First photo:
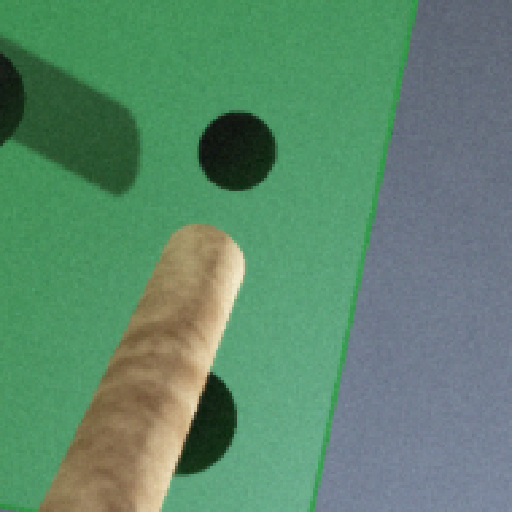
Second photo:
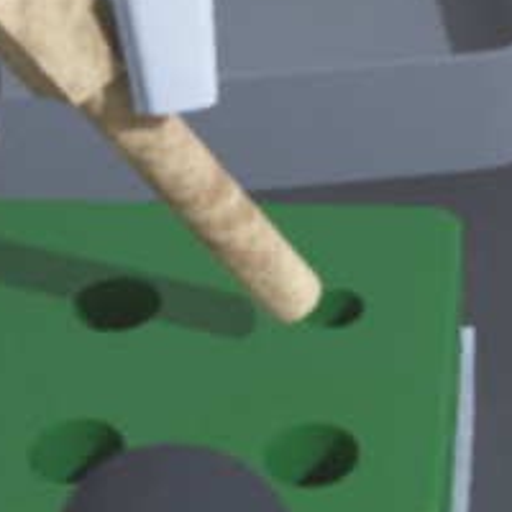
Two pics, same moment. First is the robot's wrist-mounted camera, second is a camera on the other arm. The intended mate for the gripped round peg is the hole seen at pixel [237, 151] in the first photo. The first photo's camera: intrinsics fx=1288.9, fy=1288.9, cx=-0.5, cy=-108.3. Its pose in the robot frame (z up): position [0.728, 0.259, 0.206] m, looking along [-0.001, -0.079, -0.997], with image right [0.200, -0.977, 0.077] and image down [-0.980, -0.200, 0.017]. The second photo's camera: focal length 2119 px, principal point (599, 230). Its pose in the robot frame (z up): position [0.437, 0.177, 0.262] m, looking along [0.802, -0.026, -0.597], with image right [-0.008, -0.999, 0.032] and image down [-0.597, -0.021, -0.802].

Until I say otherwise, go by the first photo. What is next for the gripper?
Tilt the gripped round peg's back end 24.9° right and 13.0° up in the image, pivoting on its tip. Move the gripped round peg 6.9 mm right and 10.2 mm up in the image. Then push it straight in.
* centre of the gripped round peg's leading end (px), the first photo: (204, 260)
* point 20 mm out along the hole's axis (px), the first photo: (284, 190)
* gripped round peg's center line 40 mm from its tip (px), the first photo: (109, 486)
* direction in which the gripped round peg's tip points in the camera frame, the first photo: [0.35, -0.24, 0.91]
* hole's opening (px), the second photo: (333, 308)
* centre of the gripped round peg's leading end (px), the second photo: (292, 296)
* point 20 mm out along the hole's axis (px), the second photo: (327, 207)
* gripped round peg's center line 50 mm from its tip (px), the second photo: (124, 107)
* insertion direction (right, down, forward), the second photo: [-0.03, 0.80, 0.60]
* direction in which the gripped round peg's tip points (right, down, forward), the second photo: [0.34, 0.53, 0.78]
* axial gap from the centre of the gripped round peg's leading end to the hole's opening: 11.4 mm
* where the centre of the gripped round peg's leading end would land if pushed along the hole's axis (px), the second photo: (296, 353)
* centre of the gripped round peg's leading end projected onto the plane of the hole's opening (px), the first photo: (182, 233)
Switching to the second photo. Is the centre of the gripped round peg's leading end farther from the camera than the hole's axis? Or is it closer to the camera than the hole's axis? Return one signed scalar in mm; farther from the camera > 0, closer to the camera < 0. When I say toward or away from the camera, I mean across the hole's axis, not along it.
-10.6
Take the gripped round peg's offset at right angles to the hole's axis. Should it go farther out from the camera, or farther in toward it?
Farther out from the camera, 10.6 mm.
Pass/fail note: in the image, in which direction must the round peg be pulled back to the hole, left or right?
Right
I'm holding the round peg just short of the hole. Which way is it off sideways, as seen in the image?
Left.
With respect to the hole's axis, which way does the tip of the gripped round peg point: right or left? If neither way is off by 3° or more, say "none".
right
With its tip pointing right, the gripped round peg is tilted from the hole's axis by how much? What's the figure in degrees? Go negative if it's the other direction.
23.9
